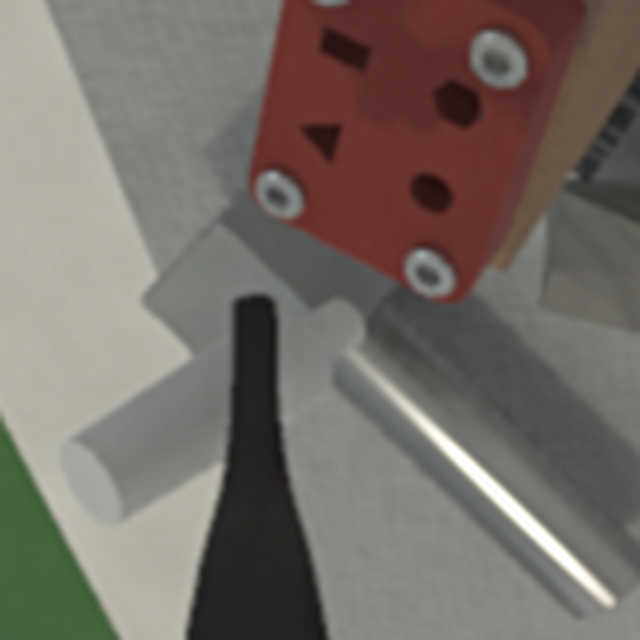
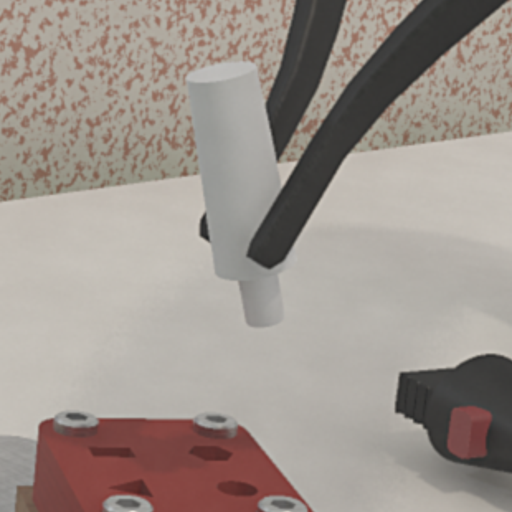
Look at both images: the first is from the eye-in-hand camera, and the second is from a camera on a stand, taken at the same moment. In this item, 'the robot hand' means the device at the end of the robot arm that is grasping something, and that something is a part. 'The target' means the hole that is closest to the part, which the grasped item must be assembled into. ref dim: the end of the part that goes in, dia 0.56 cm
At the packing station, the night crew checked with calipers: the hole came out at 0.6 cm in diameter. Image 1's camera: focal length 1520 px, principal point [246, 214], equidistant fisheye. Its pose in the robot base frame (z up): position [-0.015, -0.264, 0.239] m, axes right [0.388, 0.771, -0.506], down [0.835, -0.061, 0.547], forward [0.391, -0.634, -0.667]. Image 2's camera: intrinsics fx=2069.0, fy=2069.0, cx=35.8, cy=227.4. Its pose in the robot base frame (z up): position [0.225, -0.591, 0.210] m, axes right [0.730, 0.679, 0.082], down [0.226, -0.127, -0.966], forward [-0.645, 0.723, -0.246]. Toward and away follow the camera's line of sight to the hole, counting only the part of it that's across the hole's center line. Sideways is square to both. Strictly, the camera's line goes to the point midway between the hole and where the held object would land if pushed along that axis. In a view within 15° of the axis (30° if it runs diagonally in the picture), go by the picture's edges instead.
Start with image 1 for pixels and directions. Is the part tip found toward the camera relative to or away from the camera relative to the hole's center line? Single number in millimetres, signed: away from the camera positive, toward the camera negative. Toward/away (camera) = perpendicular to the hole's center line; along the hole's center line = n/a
-0.6
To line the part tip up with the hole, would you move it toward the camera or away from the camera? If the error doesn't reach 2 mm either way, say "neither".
neither
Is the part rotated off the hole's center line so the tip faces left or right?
Right
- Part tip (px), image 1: [347, 320]
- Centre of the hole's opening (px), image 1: [431, 193]
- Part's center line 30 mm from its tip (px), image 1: [139, 453]
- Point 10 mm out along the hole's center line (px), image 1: [395, 239]
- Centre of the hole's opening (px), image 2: [237, 488]
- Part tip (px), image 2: [265, 320]
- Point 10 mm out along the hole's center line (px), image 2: [244, 422]
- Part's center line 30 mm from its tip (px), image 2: [229, 116]
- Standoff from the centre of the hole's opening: 25.1 mm
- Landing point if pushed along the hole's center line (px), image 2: [246, 488]
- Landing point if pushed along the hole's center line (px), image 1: [442, 196]
